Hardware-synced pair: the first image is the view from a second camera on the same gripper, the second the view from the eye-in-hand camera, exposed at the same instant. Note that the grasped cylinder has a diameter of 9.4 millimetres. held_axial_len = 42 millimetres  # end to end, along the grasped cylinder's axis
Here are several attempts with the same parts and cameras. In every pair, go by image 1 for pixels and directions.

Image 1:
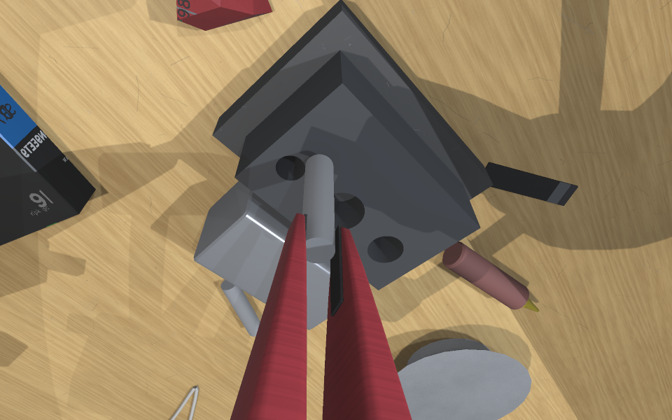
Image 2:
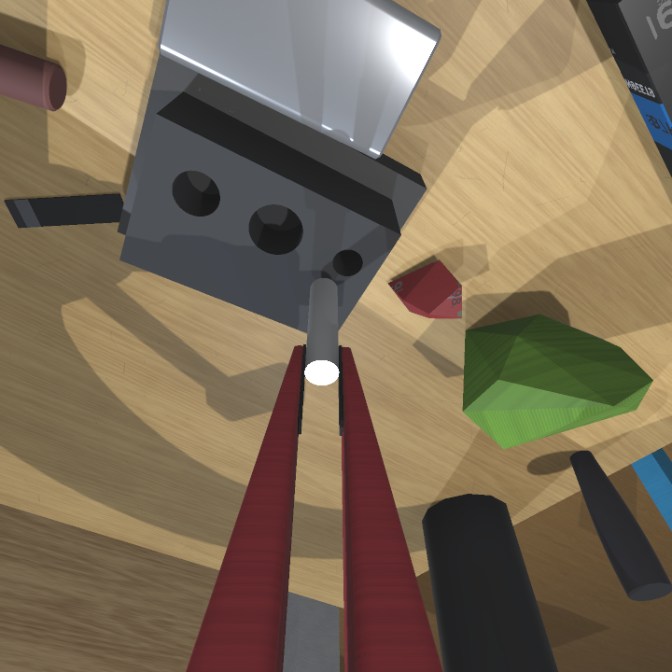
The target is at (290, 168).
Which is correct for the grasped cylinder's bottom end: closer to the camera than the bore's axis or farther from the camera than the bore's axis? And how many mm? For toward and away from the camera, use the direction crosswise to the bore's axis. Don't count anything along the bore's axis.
closer, 5 mm
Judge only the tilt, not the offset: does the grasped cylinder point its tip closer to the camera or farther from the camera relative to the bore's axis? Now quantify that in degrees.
0°
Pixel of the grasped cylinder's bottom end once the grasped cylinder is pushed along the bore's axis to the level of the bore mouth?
(319, 158)

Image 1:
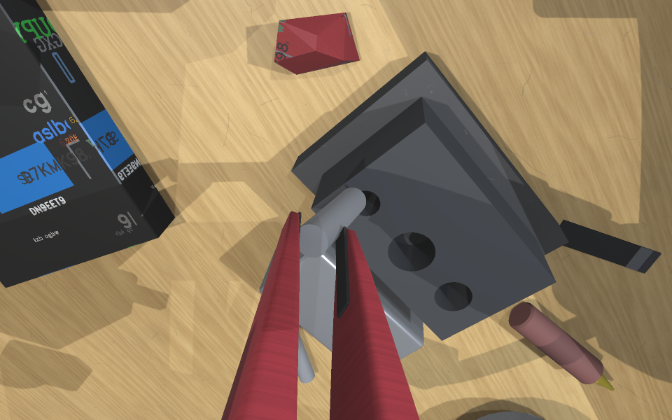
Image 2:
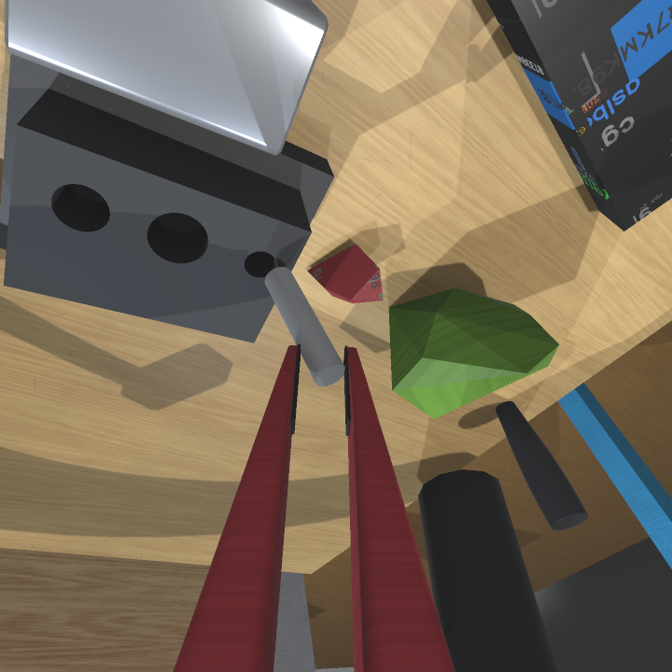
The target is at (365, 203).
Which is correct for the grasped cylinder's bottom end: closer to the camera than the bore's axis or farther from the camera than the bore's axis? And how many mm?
closer, 3 mm
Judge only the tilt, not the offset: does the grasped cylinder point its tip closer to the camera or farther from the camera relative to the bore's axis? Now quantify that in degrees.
farther, 11°
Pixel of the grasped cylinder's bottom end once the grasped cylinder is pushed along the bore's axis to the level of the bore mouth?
(354, 193)

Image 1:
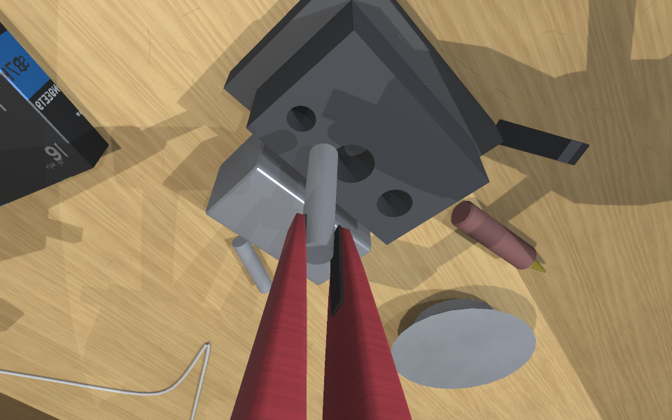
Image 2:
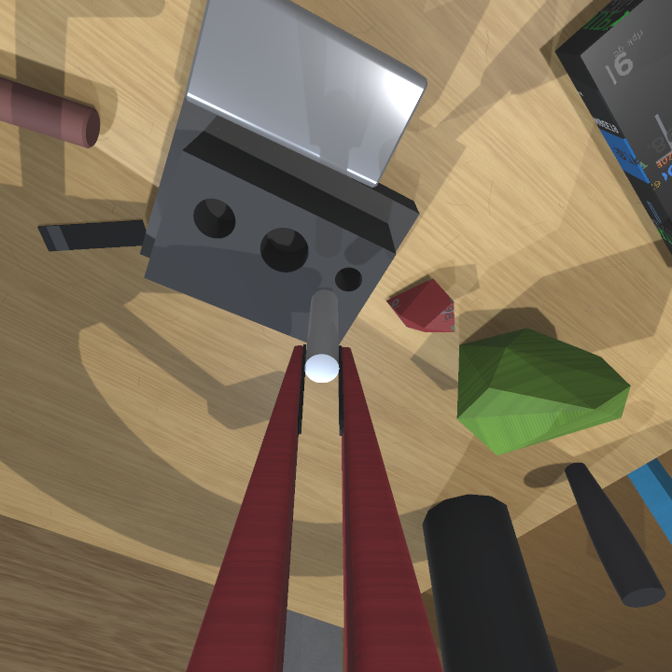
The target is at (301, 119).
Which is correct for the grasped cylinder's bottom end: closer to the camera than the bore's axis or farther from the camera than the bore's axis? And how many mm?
farther, 3 mm
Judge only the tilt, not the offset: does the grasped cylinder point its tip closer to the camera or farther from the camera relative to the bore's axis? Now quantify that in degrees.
closer, 5°
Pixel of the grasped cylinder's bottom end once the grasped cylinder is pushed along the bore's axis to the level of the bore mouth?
(324, 127)

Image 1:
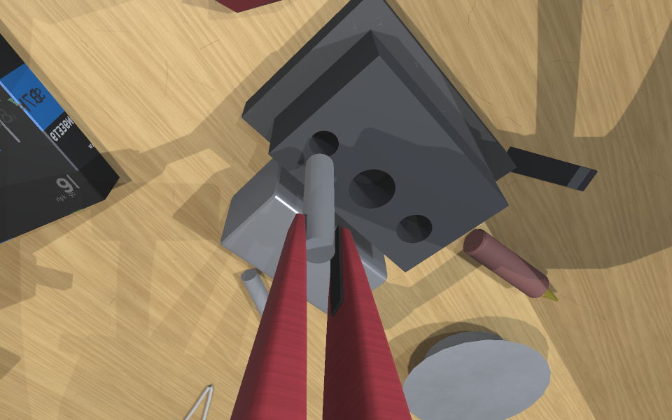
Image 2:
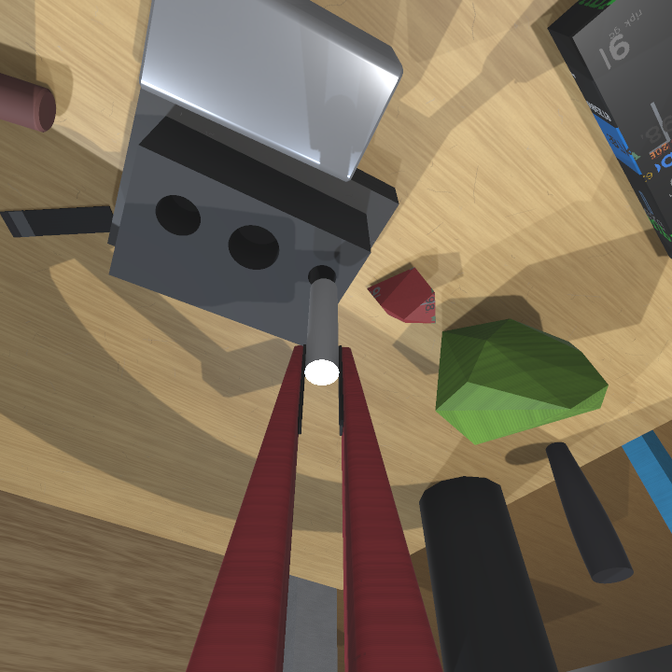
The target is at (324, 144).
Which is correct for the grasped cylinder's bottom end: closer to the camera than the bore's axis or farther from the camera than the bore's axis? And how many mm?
farther, 2 mm
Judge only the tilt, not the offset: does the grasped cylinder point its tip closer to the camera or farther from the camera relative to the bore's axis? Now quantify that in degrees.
closer, 3°
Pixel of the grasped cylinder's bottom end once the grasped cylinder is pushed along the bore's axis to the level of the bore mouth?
(319, 149)

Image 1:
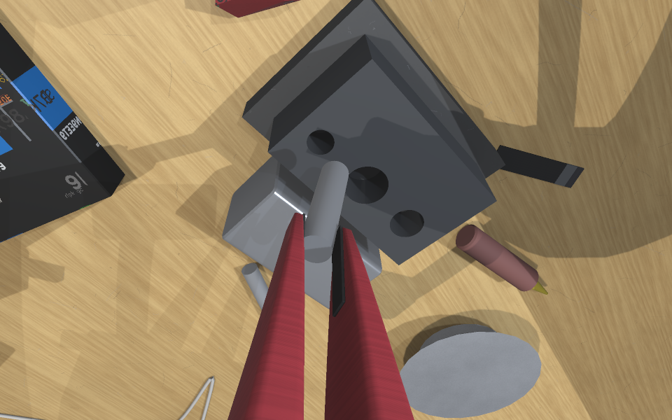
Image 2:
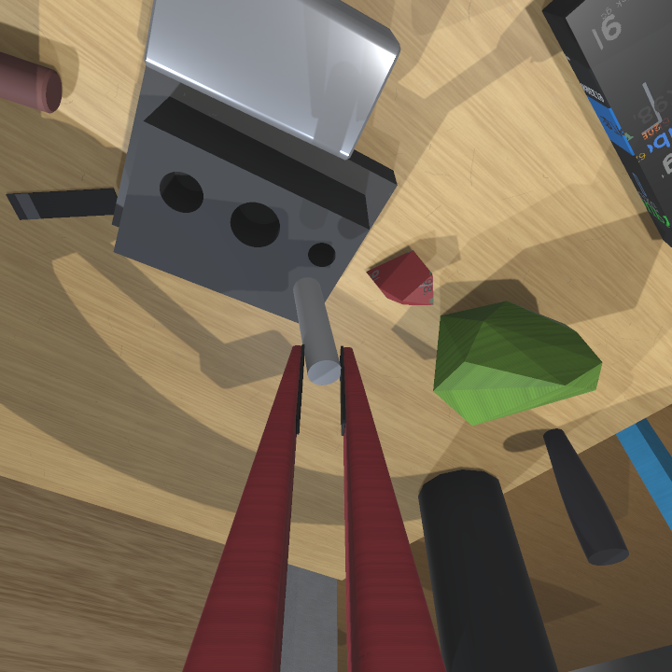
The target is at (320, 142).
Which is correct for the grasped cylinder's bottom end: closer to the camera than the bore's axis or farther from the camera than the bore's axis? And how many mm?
farther, 1 mm
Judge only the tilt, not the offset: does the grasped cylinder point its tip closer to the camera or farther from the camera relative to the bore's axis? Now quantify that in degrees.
farther, 2°
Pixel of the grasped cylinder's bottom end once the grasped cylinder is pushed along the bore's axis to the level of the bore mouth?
(333, 144)
